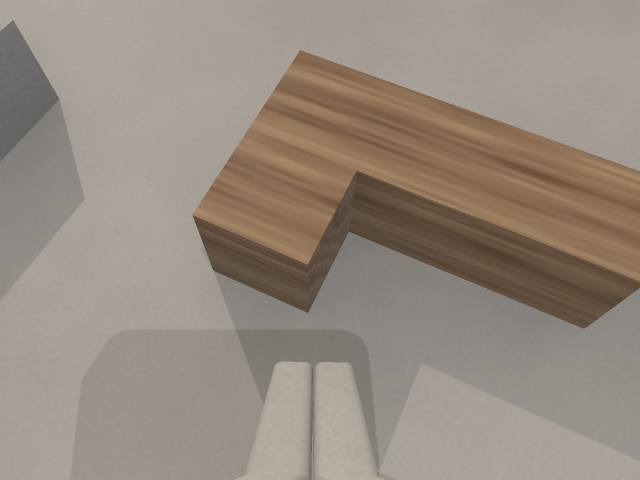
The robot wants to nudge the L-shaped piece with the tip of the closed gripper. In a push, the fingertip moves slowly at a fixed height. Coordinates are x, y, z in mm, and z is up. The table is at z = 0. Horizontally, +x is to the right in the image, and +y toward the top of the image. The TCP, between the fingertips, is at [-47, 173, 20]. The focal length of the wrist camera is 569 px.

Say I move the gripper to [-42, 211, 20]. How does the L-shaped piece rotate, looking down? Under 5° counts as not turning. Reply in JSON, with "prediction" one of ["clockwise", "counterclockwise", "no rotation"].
{"prediction": "clockwise"}

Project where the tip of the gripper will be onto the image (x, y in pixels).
[338, 192]

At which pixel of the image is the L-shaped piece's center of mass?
[407, 196]

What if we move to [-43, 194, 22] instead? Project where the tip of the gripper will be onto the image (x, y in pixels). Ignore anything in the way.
[335, 270]
